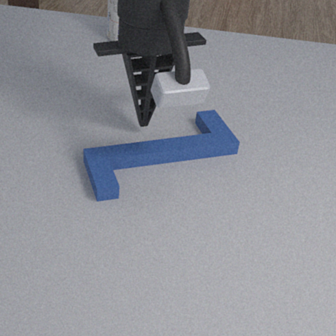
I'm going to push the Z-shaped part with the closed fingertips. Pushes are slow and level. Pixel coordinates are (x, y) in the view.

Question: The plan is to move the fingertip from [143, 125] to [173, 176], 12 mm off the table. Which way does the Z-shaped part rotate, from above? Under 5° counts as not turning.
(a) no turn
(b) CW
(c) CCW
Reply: c
